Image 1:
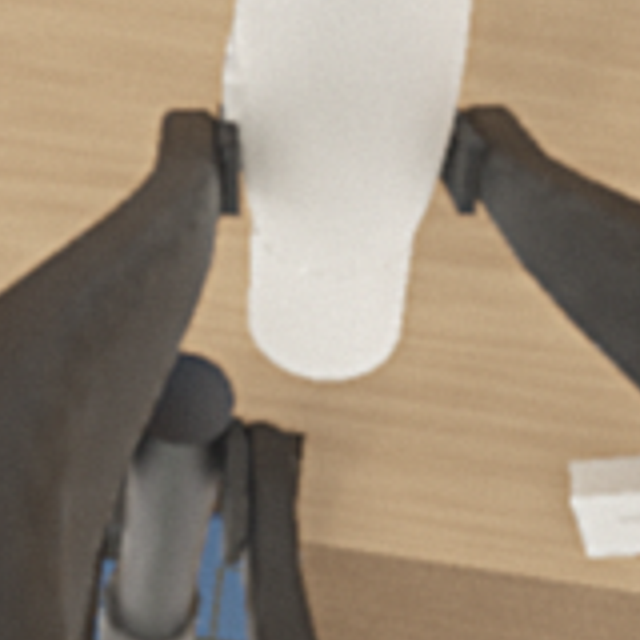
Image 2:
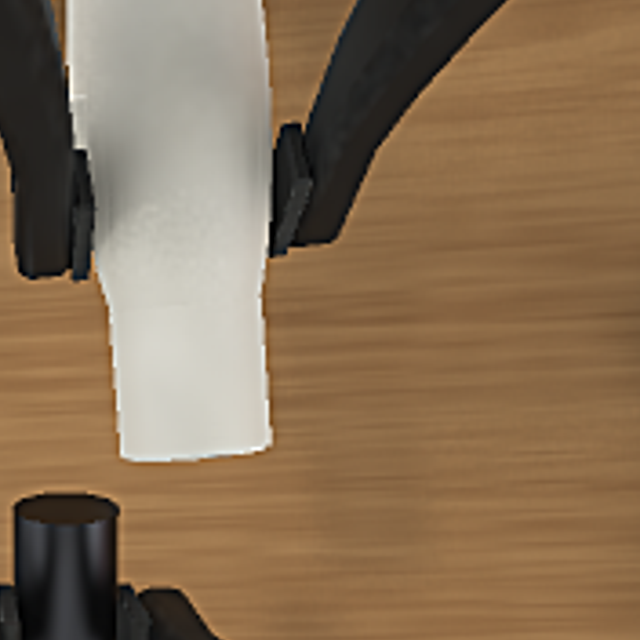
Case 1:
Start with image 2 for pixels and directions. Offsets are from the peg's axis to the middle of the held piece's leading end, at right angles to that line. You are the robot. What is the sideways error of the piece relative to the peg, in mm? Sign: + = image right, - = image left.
+13.7 mm

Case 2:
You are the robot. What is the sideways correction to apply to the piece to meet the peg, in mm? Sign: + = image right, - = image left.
-13.7 mm

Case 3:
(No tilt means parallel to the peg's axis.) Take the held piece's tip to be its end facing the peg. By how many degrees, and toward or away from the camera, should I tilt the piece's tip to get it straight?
10 degrees, away from the camera.

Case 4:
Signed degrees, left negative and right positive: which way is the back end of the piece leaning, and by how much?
-6°

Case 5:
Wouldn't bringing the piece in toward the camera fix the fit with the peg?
Yes
